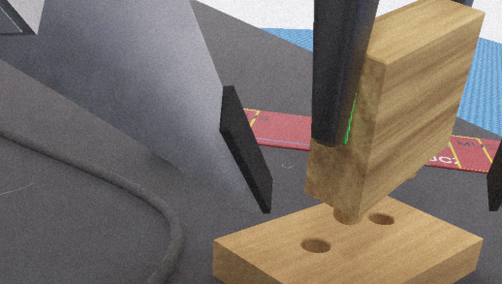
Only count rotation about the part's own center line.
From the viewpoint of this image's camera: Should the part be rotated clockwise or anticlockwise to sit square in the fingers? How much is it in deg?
Anticlockwise, 5.5 deg
